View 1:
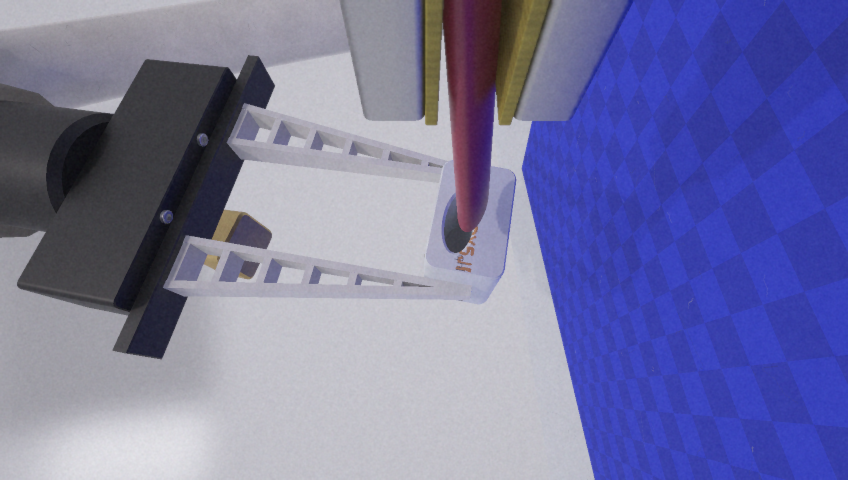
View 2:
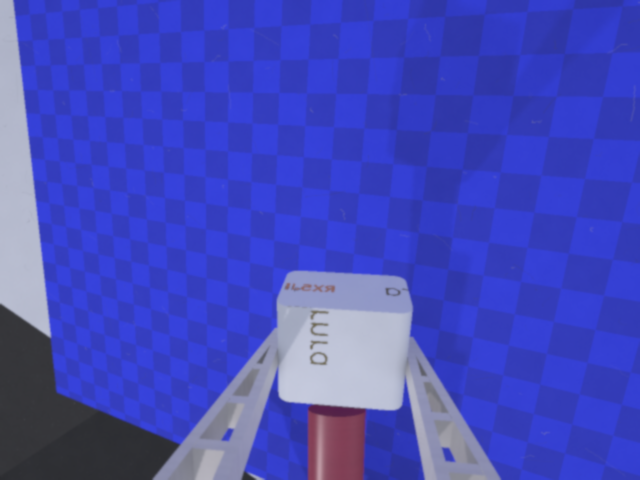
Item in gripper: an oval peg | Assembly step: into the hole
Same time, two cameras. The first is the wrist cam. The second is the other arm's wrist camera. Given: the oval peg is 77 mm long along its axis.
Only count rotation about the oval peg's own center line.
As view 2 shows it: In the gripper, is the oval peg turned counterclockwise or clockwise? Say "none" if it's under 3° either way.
counterclockwise
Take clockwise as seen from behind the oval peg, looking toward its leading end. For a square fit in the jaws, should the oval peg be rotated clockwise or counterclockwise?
counterclockwise
